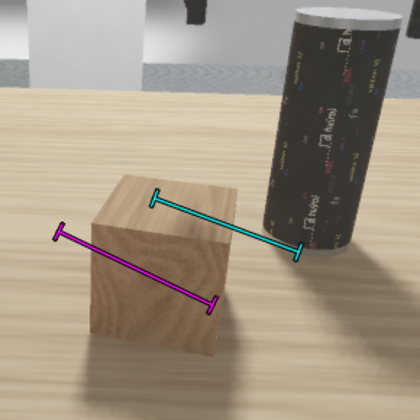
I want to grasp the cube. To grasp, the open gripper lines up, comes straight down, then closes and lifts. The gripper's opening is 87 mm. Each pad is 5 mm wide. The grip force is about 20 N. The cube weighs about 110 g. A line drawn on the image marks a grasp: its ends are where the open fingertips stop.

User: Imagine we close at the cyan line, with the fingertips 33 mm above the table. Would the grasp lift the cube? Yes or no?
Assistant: No
